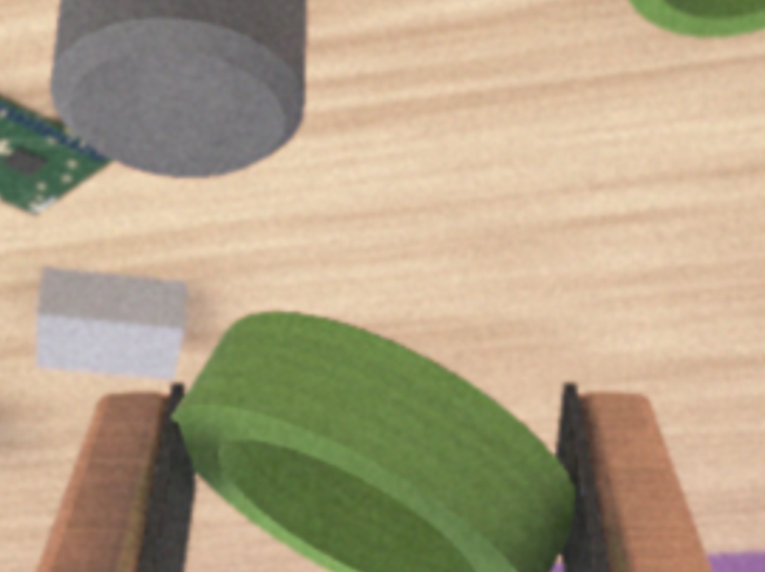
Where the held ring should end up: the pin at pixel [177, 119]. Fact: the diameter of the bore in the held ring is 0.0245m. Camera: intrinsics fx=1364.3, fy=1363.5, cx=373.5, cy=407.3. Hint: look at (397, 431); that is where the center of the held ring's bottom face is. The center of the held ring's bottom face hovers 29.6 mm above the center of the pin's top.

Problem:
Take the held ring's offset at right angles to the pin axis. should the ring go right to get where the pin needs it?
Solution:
no
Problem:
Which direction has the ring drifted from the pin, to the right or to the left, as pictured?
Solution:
It has drifted to the right.
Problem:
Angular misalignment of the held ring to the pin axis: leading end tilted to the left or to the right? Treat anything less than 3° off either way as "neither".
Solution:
Right
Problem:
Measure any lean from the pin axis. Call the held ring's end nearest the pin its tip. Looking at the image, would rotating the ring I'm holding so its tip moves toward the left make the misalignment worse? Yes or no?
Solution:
No
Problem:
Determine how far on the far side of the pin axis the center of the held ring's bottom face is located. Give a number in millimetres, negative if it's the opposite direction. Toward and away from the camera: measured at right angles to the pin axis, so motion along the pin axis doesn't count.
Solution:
2.5
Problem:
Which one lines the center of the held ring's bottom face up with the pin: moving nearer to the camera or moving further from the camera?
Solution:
Nearer
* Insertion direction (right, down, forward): [0.00, -0.91, 0.41]
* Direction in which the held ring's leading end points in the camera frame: [0.46, -0.81, 0.36]
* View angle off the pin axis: 54°
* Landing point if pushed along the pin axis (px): (395, 144)
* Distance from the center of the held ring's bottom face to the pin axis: 20.5 mm
